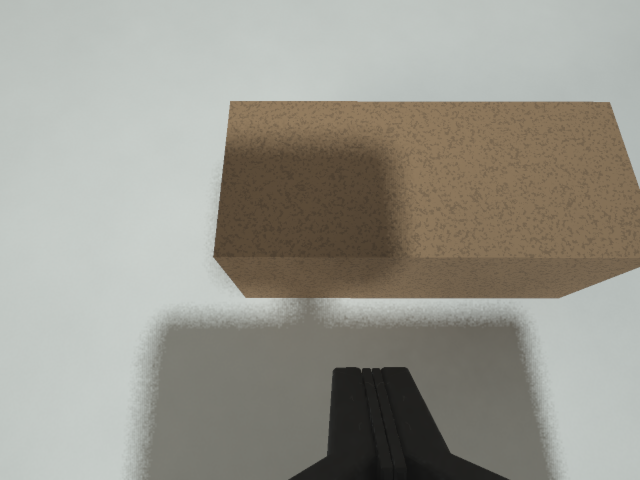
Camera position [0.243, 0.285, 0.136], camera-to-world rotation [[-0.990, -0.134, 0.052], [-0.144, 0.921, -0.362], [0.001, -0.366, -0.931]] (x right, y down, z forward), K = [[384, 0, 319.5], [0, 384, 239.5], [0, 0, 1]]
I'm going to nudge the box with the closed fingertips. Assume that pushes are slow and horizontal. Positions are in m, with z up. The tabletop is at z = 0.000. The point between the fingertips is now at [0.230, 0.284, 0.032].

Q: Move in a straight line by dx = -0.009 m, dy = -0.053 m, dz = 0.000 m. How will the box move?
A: It slides along with almost no turn.

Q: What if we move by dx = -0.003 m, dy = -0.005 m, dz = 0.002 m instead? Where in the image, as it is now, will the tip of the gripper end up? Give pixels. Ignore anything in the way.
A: [383, 379]
